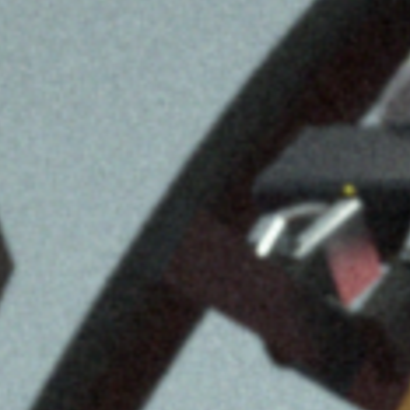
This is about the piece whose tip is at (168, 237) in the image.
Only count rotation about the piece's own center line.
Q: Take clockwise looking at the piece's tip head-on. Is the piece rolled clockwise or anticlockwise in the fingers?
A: clockwise
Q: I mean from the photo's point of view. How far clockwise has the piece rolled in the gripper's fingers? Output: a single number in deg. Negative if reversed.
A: 18.5
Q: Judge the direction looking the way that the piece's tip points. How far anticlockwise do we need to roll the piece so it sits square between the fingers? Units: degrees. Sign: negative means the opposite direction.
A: -18.5
